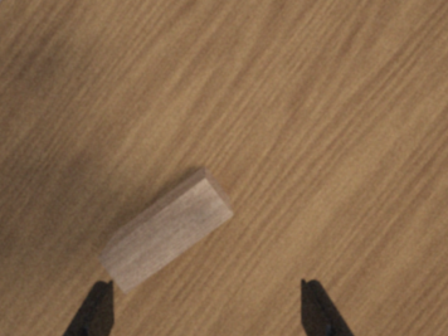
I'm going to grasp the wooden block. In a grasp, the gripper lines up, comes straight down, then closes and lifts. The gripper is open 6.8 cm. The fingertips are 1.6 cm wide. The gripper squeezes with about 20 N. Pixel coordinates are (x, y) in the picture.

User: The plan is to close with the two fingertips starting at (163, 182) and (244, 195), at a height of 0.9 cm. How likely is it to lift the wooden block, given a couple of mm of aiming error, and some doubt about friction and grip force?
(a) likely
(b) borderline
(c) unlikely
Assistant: b
